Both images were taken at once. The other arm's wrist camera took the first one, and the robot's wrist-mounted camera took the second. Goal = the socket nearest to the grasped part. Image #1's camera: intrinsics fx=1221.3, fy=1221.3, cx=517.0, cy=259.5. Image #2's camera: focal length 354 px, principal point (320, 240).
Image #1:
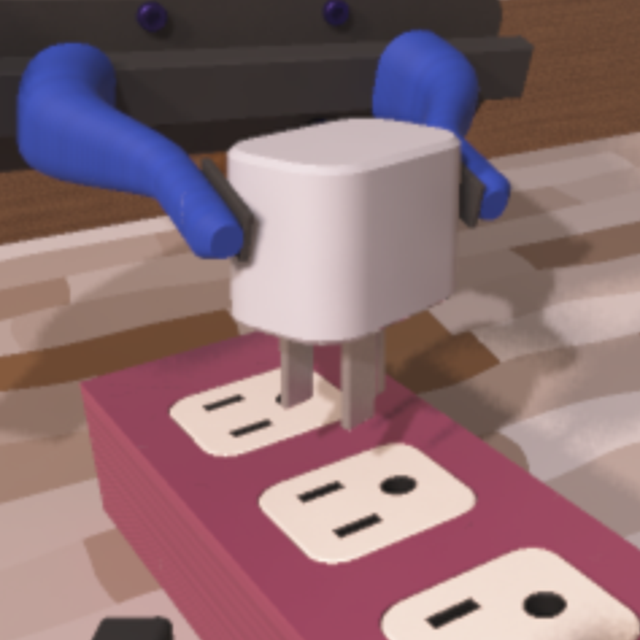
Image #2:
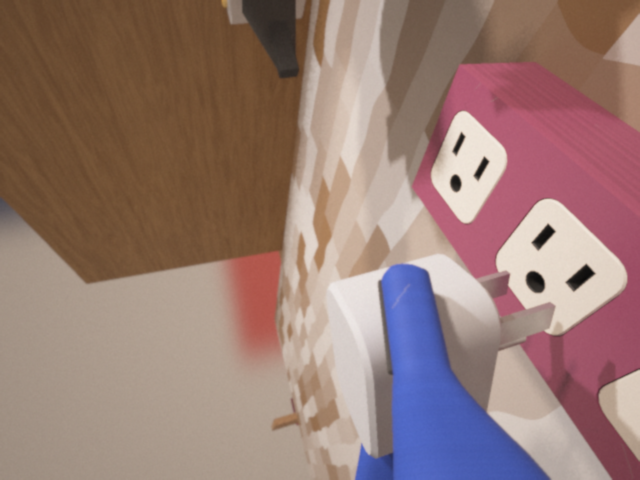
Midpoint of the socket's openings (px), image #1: (367, 497)
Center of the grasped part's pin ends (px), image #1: (347, 403)
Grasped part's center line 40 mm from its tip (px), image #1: (348, 166)
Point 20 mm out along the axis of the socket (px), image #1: (356, 386)
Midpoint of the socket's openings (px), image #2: (548, 269)
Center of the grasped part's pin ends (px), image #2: (524, 314)
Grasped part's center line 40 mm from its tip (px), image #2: (365, 365)
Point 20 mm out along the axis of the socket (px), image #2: (482, 284)
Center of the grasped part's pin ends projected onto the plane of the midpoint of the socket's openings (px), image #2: (566, 302)
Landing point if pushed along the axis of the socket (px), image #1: (354, 471)
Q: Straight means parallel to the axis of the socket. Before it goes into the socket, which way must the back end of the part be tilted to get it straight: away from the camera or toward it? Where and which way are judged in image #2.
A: The back end must be tilted 6° toward the camera.
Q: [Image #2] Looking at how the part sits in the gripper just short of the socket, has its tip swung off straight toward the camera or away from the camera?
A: Its tip has swung 6° toward the camera.
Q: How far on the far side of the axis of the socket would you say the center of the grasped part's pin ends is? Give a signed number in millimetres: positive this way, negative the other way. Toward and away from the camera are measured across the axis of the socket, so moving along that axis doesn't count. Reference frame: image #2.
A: -0.9
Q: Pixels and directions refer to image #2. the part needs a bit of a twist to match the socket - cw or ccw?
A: cw
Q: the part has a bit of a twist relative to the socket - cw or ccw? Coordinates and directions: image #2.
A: ccw
